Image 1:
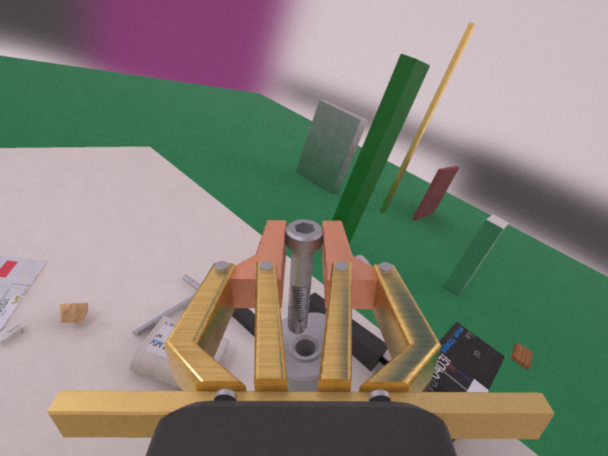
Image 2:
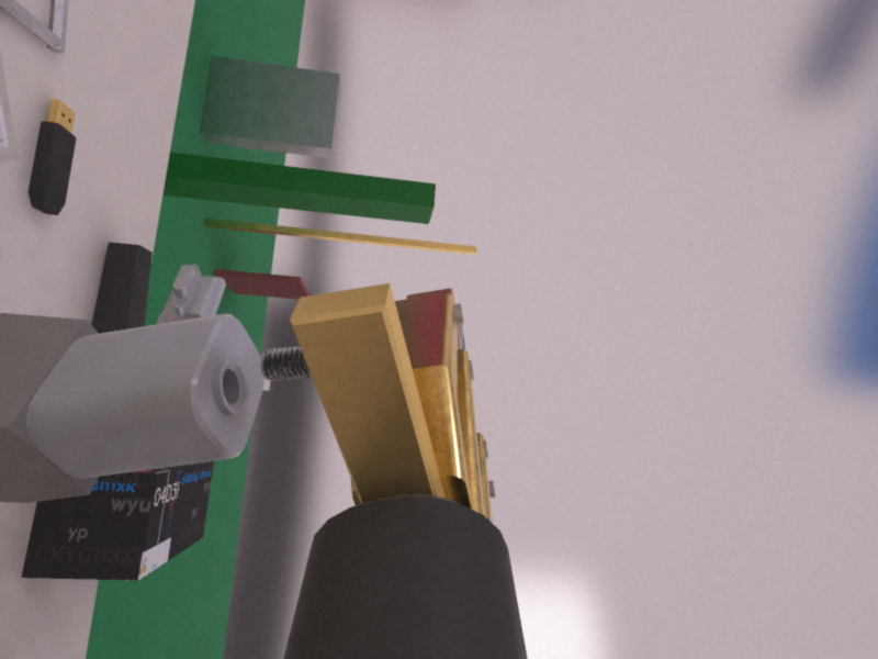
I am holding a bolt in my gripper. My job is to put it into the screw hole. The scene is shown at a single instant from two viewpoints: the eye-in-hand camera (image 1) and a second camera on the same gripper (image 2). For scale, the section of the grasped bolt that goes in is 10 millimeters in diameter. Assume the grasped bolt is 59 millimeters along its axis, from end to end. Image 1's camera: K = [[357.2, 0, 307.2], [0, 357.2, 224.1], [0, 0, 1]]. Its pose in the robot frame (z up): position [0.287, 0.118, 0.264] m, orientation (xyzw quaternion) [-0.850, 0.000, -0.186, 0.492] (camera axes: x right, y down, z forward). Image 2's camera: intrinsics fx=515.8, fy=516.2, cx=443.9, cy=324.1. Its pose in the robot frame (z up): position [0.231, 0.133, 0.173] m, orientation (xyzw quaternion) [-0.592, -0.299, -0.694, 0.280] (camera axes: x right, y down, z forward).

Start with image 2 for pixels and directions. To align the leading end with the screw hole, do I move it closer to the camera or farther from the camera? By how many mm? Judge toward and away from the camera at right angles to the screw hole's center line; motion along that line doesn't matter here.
farther, 0.8 mm

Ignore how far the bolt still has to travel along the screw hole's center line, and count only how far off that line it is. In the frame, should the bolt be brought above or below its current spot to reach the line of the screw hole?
Below

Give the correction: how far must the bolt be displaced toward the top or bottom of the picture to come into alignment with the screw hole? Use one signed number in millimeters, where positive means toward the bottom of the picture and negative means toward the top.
+4.7 mm

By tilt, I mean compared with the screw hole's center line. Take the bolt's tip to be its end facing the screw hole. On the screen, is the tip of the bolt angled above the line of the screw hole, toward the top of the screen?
Yes

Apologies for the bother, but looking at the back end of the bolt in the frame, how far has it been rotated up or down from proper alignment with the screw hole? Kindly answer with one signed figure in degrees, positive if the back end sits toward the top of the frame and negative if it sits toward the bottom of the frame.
-3°

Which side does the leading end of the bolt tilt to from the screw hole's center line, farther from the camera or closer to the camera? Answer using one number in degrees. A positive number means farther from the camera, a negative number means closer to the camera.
-1
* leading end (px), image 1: (297, 326)
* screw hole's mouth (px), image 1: (305, 345)
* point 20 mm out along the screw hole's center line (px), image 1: (305, 317)
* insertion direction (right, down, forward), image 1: [-0.01, 0.85, 0.52]
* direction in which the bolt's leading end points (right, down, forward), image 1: [-0.07, 0.84, 0.54]
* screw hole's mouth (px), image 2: (234, 386)
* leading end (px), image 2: (267, 365)
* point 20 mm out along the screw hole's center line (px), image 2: (298, 376)
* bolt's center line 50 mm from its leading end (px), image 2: (434, 350)
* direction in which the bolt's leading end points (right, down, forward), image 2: [-0.99, 0.09, 0.08]
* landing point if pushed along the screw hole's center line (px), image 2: (231, 370)
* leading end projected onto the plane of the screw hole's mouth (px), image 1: (297, 342)

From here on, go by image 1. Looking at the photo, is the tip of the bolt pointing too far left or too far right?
It's pointing too far left.

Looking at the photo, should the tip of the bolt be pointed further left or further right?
It should be pointed further right.
